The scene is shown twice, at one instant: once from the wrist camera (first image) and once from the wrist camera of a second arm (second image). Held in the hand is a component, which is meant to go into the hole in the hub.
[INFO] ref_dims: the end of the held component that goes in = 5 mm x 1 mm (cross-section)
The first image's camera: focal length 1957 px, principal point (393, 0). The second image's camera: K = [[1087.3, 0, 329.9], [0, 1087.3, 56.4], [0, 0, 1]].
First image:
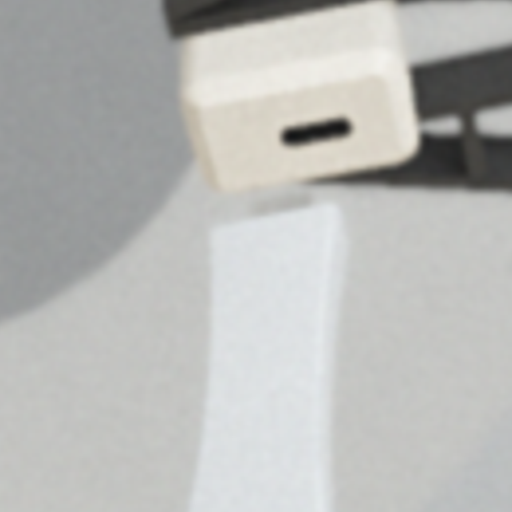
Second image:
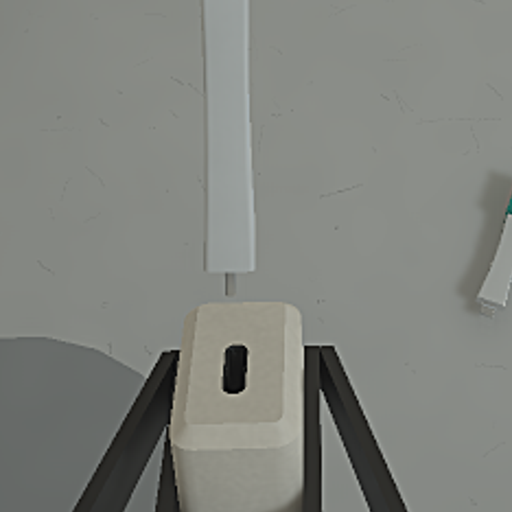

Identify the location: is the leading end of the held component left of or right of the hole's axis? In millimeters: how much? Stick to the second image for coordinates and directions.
0 mm
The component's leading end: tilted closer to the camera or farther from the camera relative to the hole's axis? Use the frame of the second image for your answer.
Closer
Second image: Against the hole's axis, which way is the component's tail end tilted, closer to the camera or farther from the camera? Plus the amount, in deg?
Farther, 3°
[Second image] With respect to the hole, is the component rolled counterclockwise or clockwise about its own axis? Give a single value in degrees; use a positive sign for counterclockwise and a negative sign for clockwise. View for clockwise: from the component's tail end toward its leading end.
3
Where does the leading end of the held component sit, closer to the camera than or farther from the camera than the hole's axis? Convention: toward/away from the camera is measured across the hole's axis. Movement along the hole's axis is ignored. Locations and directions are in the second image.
Farther
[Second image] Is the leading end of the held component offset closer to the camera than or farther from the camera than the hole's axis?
Farther
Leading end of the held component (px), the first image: (281, 200)
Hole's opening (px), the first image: (316, 132)
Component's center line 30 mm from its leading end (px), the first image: (263, 465)
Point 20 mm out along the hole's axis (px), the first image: (327, 290)
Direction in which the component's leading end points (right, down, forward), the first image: [-0.01, -0.50, 0.87]
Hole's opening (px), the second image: (235, 368)
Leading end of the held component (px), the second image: (230, 280)
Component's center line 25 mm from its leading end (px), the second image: (226, 41)
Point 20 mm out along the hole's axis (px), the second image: (219, 200)
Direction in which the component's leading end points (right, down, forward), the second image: [-0.03, 0.89, 0.45]
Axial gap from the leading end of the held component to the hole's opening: 8 mm
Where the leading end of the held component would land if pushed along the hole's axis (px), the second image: (236, 343)
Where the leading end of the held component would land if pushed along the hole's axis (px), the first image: (278, 140)
